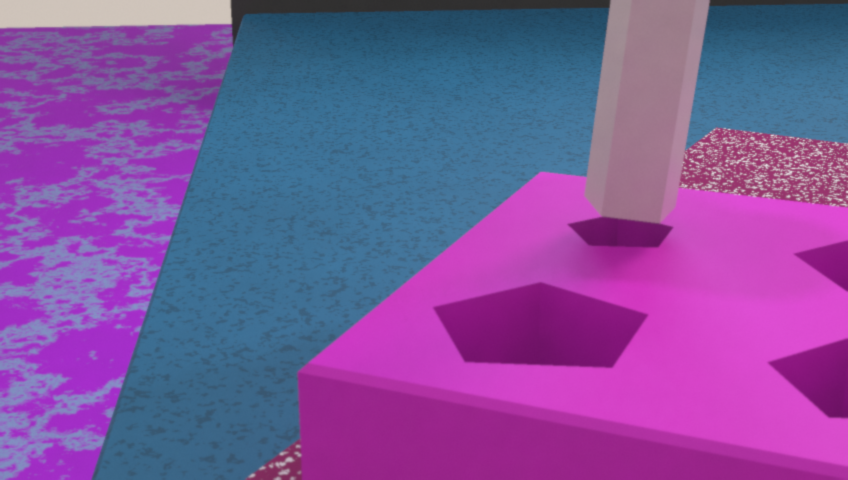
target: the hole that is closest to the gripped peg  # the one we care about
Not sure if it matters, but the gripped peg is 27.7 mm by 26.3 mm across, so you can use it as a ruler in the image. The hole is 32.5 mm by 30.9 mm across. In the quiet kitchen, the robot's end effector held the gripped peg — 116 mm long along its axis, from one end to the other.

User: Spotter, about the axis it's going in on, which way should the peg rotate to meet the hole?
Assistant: Counterclockwise
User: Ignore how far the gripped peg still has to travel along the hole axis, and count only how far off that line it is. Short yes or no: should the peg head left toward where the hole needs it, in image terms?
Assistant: Yes
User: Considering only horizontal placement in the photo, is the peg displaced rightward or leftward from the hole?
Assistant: It's displaced rightward.
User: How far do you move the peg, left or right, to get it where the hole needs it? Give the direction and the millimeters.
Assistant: 2.2 mm left
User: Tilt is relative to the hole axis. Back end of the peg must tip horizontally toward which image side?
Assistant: Left
